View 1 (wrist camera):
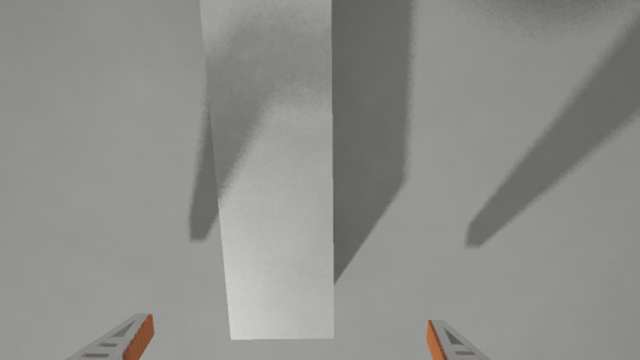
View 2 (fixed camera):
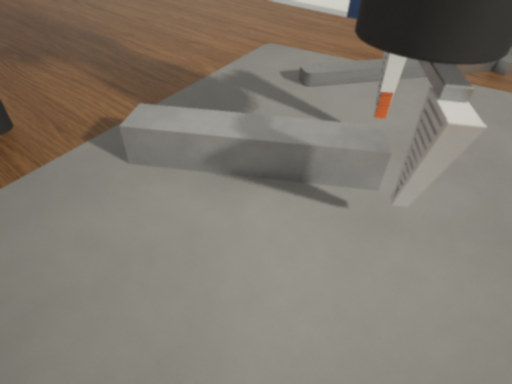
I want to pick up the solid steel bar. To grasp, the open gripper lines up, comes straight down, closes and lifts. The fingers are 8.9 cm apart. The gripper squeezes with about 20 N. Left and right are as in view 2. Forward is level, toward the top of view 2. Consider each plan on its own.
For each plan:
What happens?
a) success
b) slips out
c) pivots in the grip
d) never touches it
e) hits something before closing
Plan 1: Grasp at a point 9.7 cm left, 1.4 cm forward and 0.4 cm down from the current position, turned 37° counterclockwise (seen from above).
c
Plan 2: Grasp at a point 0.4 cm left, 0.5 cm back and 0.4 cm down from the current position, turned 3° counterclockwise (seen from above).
c
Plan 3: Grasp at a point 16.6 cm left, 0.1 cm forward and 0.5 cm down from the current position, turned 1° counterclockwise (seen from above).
b
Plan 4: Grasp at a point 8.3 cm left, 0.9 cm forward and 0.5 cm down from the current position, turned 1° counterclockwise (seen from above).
a
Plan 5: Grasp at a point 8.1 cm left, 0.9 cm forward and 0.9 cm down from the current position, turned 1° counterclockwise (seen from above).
a
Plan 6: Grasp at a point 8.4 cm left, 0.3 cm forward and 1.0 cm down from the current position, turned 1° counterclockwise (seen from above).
a
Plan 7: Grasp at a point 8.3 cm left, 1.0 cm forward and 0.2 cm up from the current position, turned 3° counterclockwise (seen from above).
a
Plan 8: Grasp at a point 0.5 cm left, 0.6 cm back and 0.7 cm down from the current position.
c
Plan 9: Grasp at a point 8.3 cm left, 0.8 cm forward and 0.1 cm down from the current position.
a
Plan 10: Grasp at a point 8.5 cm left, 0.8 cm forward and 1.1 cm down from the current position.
a
